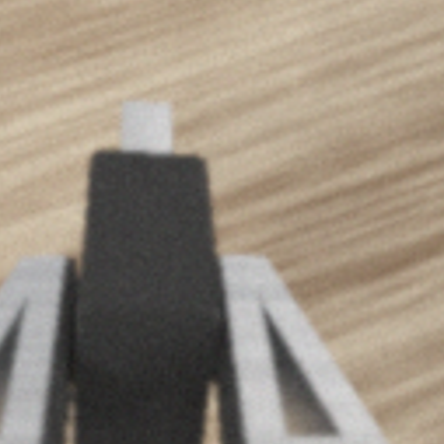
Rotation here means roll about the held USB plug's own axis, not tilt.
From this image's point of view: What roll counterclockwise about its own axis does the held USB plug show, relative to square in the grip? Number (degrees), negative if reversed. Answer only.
-4
